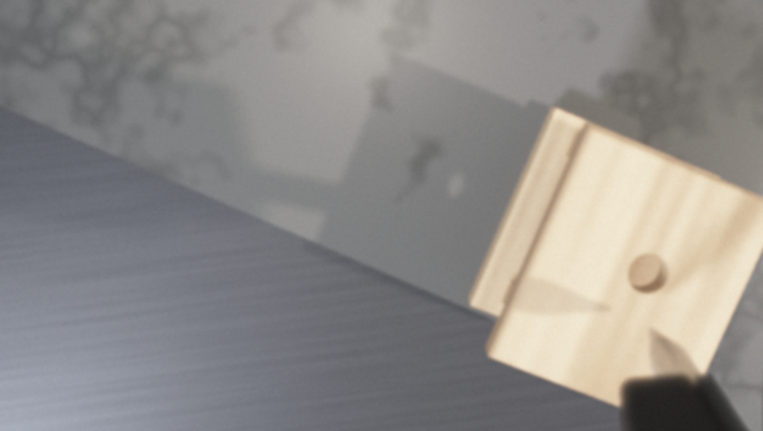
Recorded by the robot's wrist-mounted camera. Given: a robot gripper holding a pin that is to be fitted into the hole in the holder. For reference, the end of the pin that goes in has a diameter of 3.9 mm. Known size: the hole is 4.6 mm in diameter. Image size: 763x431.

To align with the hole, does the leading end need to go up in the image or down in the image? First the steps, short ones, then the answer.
Leading end at (651, 329), hole at (648, 273)
Gap along the axis ≈ 3.1 mm
Pushed straight in, it lands at (640, 318)
Its miss has a component of 44.6 px down in the image
Scale that way ≈ 8.87 px/mm
Offset = 44.6 / 8.87 = 5.0 mm
Answer: Up
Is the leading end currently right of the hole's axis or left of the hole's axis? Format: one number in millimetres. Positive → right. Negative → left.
-0.7
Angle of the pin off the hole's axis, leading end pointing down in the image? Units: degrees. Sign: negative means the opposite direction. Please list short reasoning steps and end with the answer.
Leading end at (651, 329)
10 mm back along its center line: (683, 385)
If it were straight, that would be at (691, 374)
The difference has a component of 11.8 px down in the image
At about 10.38 px/mm, that's 11.8 / 10.38 = 1.1 mm
Its back end leans asin(1.1 / 10) = 6° that way, so its leading end points up in the image
Answer: -6
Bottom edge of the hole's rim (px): (647, 293)
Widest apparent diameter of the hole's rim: 42 px
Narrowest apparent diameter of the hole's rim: 40 px
